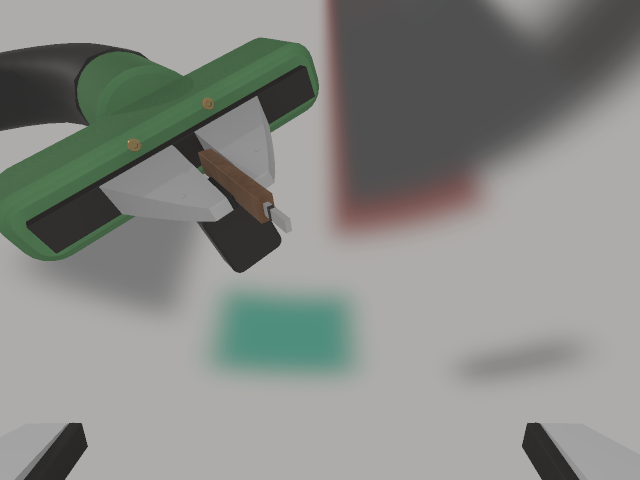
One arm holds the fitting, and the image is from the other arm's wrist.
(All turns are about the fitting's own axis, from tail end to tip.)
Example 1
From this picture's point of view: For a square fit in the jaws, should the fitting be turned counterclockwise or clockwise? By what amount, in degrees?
counterclockwise, 14°

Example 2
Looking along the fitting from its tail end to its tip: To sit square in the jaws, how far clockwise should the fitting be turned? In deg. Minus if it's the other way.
14

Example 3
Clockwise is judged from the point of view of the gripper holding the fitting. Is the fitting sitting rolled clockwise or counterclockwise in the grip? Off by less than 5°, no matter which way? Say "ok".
counterclockwise
